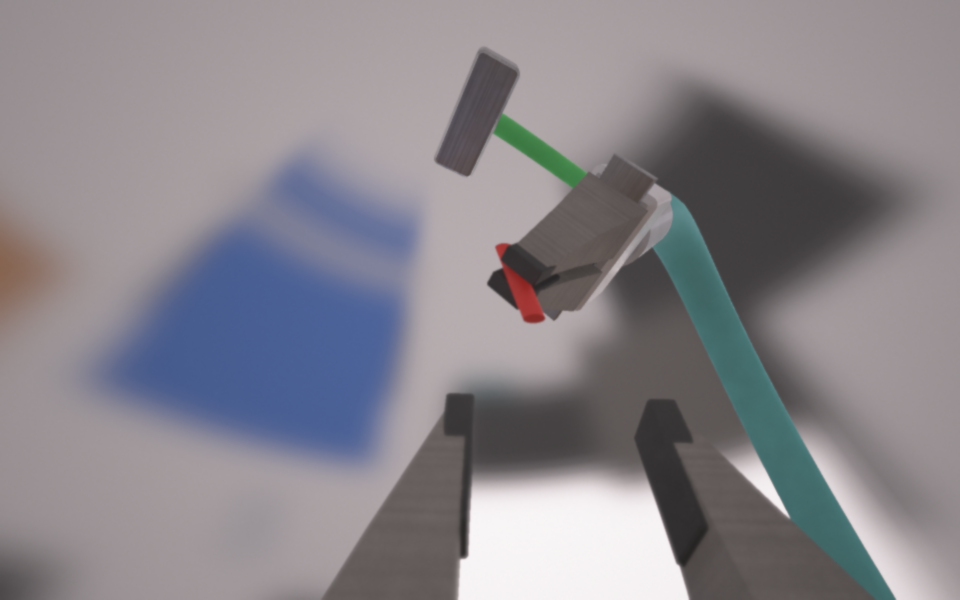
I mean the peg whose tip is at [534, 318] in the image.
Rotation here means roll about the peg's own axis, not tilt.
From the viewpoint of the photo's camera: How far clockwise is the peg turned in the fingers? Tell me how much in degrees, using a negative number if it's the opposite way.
-10
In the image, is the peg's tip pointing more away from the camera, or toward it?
Toward
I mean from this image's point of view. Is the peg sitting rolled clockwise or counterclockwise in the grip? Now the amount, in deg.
10° counterclockwise
